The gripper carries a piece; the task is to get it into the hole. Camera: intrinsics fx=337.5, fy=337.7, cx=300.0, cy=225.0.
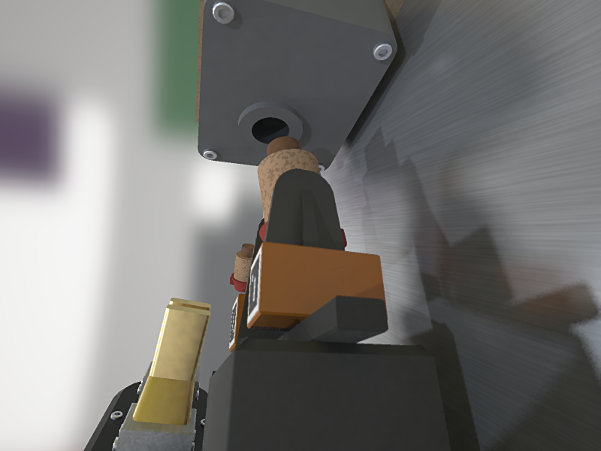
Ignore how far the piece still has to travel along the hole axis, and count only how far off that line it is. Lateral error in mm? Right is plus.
5 mm
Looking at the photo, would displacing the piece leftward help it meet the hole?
Yes
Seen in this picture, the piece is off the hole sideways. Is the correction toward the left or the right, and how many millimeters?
Toward the left, 5 mm
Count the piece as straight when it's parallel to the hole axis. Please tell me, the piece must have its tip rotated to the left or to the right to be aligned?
To the right.
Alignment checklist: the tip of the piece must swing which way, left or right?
right
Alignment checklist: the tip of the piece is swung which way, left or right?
left
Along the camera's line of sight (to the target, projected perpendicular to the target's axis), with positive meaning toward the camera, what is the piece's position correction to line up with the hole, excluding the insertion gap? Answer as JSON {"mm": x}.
{"mm": 1}
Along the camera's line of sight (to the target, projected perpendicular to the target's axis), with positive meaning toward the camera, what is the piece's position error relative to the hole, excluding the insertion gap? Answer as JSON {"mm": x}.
{"mm": -1}
